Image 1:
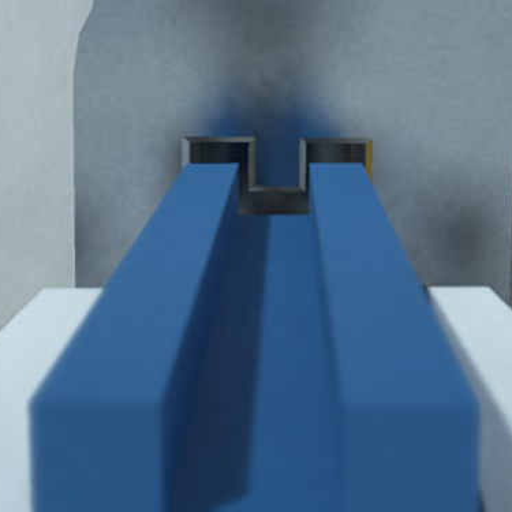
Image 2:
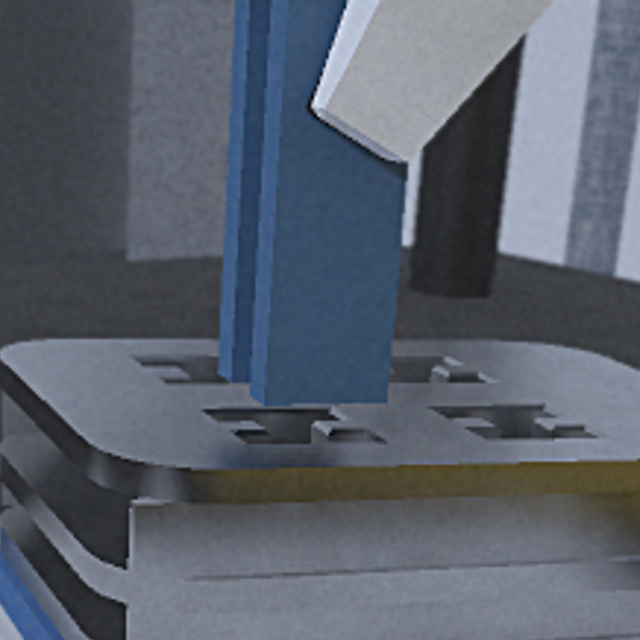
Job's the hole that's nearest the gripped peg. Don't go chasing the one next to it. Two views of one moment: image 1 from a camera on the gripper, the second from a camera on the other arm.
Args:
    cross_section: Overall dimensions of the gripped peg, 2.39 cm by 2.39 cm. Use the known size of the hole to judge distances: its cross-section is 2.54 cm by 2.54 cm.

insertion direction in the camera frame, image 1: [0.02, -0.12, 0.99]
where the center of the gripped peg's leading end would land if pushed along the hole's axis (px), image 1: [273, 237]
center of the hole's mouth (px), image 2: [292, 425]
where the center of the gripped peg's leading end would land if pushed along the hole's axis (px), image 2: [298, 425]

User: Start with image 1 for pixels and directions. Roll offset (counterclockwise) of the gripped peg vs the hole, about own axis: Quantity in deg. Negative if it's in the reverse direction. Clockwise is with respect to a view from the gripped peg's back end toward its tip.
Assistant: 1
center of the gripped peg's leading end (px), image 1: [274, 249]
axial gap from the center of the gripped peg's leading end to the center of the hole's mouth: 7.0 mm
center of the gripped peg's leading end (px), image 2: [301, 387]
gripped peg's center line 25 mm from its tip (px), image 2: [310, 247]

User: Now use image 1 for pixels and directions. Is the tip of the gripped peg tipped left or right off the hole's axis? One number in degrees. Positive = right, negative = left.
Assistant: 1

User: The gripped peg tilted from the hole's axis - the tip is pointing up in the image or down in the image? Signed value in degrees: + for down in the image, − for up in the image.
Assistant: 1
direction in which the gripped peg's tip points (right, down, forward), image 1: [0.04, -0.10, 0.99]
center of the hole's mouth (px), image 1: [276, 230]

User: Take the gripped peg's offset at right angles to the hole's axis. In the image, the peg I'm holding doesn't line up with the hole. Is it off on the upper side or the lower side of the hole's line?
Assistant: lower
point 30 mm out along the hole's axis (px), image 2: [304, 257]
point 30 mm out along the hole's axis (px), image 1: [279, 288]
